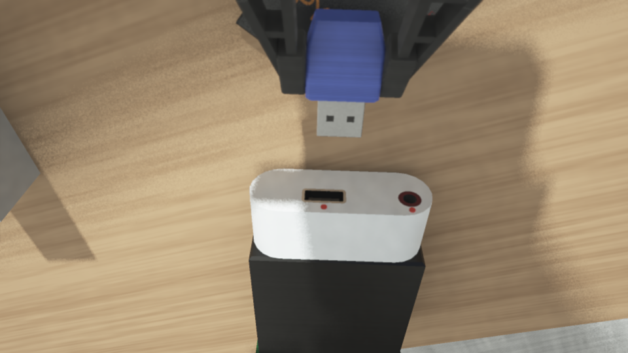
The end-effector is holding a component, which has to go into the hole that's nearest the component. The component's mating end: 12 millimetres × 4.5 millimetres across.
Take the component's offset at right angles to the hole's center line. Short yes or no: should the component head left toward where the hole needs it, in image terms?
Yes
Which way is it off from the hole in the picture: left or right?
Right
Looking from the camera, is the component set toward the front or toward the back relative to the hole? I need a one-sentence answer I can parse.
It is set toward the front.
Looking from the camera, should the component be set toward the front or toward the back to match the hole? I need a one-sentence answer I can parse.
It should be set toward the back.
